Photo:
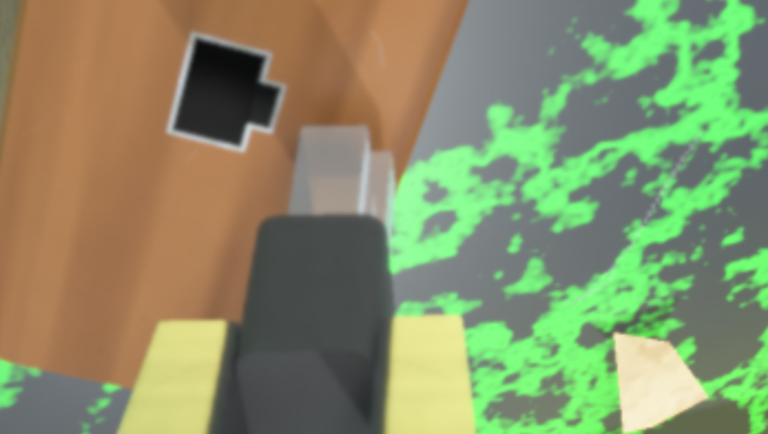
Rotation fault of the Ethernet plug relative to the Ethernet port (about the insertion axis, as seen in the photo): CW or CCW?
CCW
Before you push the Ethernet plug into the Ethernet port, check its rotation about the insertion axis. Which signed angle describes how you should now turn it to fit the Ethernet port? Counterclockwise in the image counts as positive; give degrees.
-20°
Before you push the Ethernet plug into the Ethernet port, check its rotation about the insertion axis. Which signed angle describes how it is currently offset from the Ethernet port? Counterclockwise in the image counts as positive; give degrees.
+20°
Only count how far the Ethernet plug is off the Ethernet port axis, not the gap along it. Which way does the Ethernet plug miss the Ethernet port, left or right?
right
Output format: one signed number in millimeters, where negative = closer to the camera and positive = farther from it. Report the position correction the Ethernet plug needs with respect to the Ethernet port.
-5.0
